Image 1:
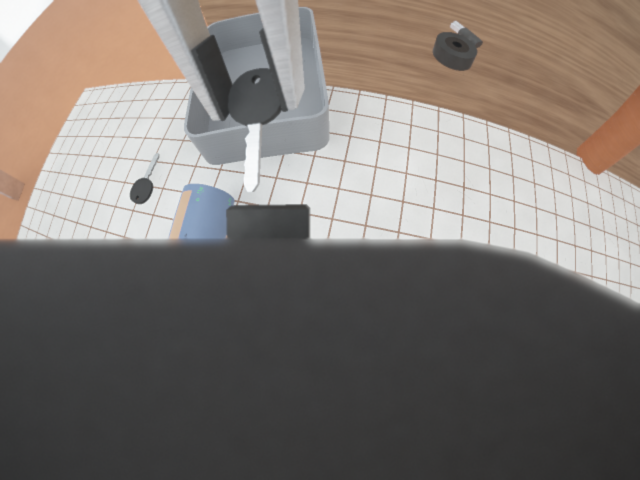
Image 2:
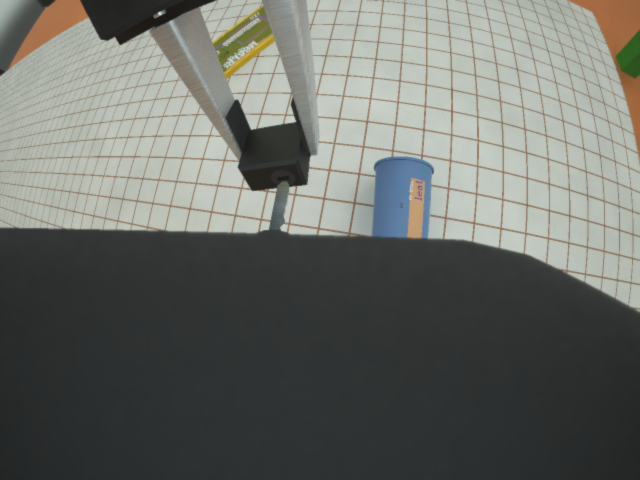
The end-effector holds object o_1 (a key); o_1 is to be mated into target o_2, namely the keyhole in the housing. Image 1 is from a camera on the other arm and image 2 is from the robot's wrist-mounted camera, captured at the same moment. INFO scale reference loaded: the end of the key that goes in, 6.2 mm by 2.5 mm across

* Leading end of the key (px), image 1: [251, 191]
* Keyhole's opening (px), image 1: [258, 204]
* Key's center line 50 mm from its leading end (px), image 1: [258, 73]
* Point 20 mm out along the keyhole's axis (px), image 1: [258, 155]
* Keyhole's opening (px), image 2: [283, 178]
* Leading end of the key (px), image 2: [285, 183]
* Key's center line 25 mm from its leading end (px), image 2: [276, 228]
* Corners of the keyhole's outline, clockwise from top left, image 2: [275, 177], [288, 175], [290, 179], [277, 180]
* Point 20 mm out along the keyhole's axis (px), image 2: [277, 211]
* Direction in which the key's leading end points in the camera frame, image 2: [0.08, -0.87, 0.48]
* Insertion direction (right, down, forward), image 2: [0.05, -0.87, 0.49]
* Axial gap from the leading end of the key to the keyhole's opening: 5 mm
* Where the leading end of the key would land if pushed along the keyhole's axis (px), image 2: [286, 174]
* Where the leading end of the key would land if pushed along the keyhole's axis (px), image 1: [251, 204]

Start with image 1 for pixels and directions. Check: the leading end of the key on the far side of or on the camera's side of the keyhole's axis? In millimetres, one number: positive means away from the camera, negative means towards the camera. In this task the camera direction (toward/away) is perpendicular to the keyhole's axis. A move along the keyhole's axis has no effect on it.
-2

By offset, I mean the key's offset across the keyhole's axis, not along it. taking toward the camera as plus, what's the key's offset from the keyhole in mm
+2 mm

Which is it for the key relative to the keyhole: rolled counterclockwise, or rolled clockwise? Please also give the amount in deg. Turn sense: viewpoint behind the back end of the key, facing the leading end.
Clockwise, 15 degrees

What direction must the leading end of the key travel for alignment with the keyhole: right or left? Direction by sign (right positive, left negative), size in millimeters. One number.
3

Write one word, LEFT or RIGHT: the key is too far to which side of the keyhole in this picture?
LEFT

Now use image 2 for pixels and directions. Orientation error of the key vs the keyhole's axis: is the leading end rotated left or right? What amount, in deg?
Right, 2 degrees

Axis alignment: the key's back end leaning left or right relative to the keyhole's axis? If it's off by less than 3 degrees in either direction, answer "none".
none
